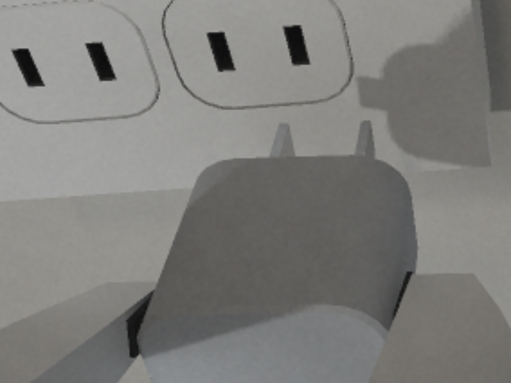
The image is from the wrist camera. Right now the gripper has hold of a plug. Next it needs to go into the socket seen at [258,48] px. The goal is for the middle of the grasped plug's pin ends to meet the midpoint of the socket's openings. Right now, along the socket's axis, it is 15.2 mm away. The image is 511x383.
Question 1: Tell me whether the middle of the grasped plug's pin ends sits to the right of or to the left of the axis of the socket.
Right
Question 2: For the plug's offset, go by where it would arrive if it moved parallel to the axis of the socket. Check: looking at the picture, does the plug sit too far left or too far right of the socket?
Too far right
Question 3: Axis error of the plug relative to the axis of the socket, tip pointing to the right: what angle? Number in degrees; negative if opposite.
1
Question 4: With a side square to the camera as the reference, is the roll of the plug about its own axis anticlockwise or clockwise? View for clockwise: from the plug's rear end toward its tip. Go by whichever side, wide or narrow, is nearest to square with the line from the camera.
Anticlockwise
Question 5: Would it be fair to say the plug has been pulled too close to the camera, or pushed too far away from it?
pushed
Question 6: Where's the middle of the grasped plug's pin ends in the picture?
(328, 136)
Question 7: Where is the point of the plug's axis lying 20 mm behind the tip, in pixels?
(307, 226)
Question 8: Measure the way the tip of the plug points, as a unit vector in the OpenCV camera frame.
[0.04, -0.59, 0.81]
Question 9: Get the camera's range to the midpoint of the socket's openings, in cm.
16.6 cm
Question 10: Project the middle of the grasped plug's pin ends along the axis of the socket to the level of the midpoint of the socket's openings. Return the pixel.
(339, 79)
